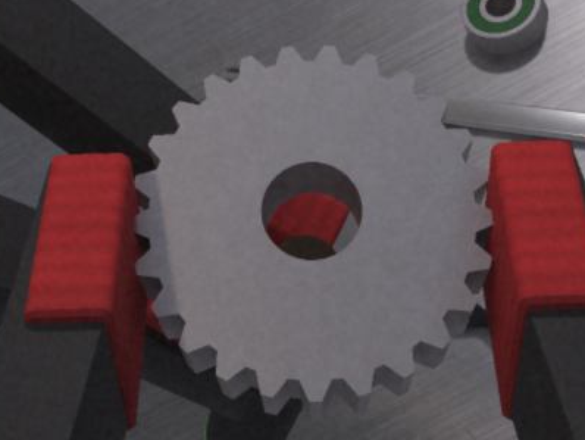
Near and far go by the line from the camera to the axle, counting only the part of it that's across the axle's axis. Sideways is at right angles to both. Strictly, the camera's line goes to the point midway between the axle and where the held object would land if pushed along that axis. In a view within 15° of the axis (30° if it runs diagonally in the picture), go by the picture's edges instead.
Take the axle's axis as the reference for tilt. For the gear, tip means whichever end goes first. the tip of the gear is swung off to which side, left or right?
right

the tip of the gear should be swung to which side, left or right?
left

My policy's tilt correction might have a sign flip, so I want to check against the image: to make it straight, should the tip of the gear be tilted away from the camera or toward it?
The tip should be tilted toward the camera.

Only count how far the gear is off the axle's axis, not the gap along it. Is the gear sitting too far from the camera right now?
Yes
